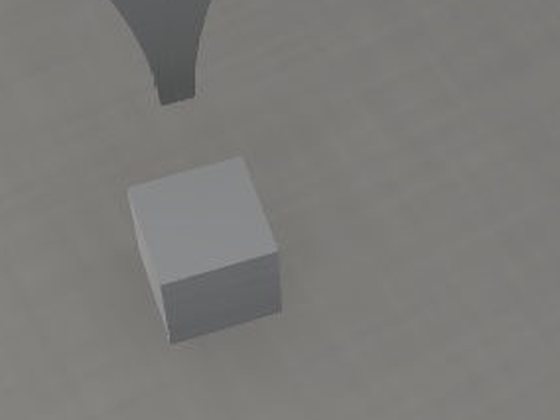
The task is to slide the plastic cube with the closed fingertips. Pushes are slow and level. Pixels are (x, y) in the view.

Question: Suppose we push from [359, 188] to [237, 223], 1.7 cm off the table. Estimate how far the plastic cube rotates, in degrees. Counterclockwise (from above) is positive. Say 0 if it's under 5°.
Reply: 0
